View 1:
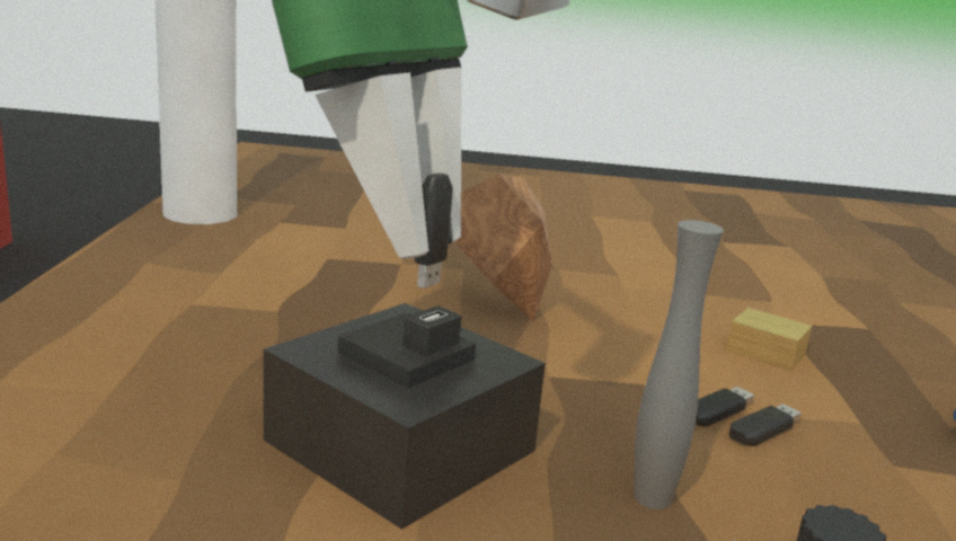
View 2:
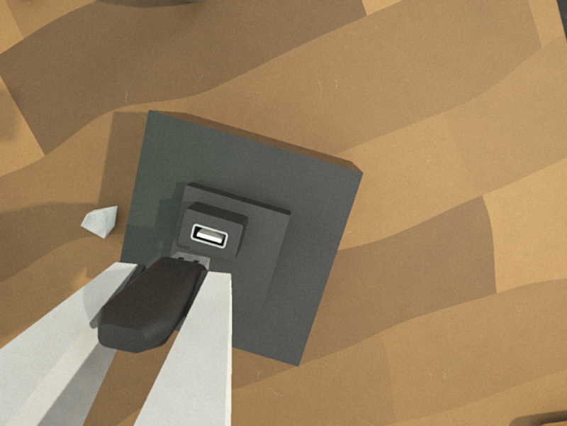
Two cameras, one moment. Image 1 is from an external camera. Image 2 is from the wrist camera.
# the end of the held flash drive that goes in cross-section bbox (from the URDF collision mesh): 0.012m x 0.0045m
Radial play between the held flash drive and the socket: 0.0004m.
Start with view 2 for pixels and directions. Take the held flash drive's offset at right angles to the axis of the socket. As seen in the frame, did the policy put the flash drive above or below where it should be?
Below
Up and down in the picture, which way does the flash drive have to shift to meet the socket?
Up
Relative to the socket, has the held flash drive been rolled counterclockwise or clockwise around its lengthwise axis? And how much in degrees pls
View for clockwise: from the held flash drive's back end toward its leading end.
counterclockwise, 6°
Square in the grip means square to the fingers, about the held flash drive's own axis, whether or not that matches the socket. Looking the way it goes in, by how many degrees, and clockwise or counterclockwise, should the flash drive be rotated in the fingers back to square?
It should be rotated 6° counterclockwise back to square.
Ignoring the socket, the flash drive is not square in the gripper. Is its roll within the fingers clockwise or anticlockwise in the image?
Clockwise
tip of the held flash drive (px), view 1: (428, 284)
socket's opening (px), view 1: (433, 316)
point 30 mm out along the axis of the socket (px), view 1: (437, 256)
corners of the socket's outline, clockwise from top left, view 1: (420, 317), (438, 311), (446, 314), (428, 321)
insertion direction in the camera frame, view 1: [-0.09, 0.94, 0.34]
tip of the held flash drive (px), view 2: (193, 260)
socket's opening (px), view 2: (209, 236)
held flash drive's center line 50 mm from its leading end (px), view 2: (127, 332)
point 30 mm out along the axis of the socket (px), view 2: (184, 263)
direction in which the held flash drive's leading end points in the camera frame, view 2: [0.08, -0.22, 0.97]
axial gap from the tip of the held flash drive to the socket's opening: 14 mm
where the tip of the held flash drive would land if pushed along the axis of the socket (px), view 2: (203, 248)
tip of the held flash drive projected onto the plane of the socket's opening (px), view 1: (426, 312)
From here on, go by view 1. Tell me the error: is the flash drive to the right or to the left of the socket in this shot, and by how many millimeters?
To the left, 3 millimeters
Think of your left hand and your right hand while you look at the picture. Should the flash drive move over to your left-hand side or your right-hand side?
It should move over to the right-hand side.
